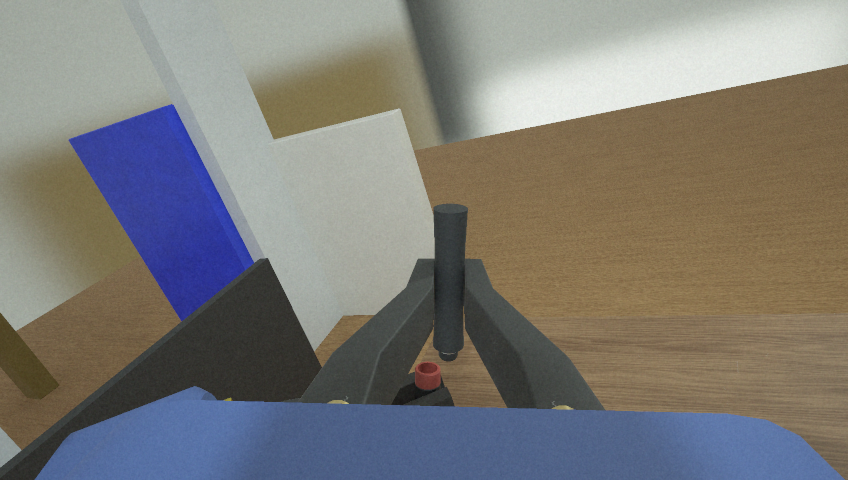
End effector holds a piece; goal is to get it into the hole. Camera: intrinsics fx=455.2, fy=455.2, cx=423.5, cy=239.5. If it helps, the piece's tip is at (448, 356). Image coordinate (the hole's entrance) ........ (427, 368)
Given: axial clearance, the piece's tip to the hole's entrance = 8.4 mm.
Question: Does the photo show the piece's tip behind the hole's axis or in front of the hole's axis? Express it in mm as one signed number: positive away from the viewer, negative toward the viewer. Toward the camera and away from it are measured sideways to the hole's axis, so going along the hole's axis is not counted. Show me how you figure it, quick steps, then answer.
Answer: Tip at (448, 356), hole at (427, 368)
Gap along the axis ≈ 8.4 mm
Pushed straight in, it lands at (447, 375)
Its miss has a component of 6.6 px toward the viewer
Scale that way ≈ 1.38 px/mm
Offset = 6.6 / 1.38 = 4.8 mm
Answer: -4.8

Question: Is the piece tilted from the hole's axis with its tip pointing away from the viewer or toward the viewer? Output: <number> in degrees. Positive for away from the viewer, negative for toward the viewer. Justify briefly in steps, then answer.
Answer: Tip at (448, 356)
50 mm back along its center line: (450, 238)
If it were straight, that would be at (449, 235)
The difference has a component of 2.4 px toward the viewer
At about 0.77 px/mm, that's 2.4 / 0.77 = 3.1 mm
Its back end leans asin(3.1 / 50) = 4° that way, so its tip points away from the viewer
Answer: 4

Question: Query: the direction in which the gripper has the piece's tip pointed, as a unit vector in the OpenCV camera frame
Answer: [0.00, 0.94, 0.35]

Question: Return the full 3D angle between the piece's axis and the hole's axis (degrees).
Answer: 4
